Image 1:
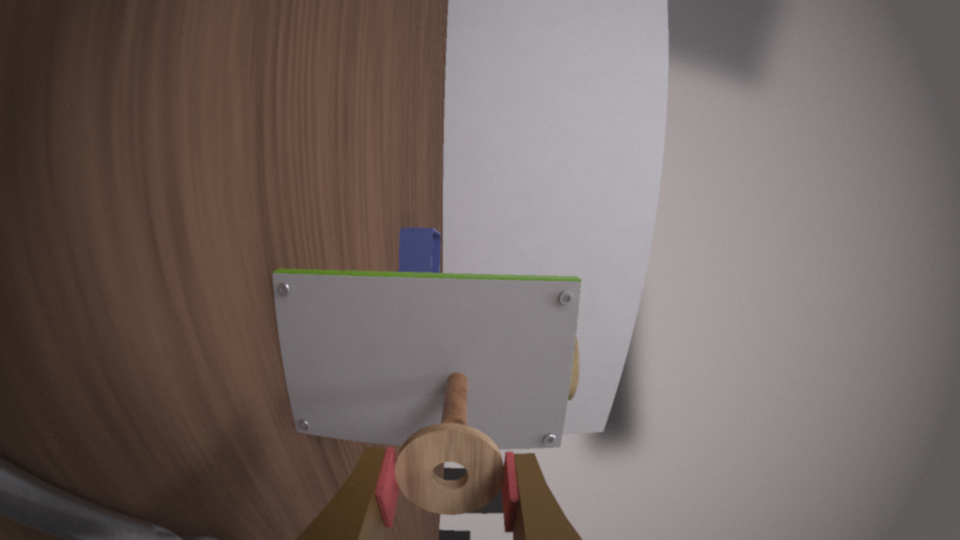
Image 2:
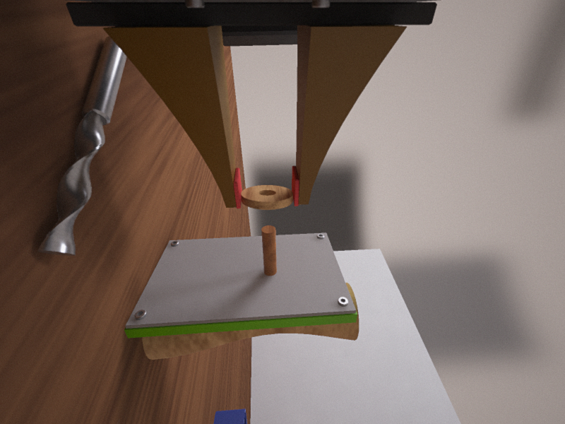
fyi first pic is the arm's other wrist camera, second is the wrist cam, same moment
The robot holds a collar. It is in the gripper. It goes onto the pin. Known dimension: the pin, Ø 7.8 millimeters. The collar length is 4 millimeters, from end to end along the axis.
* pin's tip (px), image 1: [453, 428]
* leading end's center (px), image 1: [449, 467]
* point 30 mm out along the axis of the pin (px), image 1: [447, 501]
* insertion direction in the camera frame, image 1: [-0.02, -0.17, 0.99]
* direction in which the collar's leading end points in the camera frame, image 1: [-0.06, -0.06, 1.00]
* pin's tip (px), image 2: [268, 229]
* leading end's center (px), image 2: [267, 200]
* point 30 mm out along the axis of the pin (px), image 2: [266, 178]
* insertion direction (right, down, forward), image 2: [0.01, 0.87, 0.49]
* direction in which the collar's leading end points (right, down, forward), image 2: [-0.02, 0.92, 0.39]
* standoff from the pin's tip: 17.8 mm
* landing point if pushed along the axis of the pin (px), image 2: [268, 229]
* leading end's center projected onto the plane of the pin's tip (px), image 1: [453, 428]

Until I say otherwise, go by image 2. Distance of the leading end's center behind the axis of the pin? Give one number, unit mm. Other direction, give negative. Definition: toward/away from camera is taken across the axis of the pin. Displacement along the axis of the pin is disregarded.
+0.2

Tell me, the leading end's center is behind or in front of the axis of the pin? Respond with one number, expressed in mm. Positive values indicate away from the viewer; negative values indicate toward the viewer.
+0.2

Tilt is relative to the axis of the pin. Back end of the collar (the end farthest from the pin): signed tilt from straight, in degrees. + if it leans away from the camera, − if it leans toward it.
6.6°

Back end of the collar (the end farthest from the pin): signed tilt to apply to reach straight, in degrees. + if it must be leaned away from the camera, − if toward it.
-6.6°
